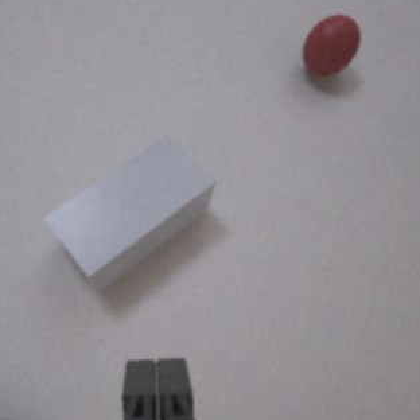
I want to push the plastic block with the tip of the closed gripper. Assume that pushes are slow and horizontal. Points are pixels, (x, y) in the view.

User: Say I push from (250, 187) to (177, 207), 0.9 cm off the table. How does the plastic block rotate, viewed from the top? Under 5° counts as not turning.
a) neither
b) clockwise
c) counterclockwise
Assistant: a
